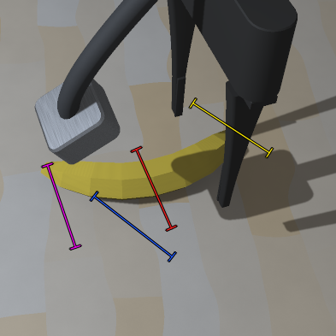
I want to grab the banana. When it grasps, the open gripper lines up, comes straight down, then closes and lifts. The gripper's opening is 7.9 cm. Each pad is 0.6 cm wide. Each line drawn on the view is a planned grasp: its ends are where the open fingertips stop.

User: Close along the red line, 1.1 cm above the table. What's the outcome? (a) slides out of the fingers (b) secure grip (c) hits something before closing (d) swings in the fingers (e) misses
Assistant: b
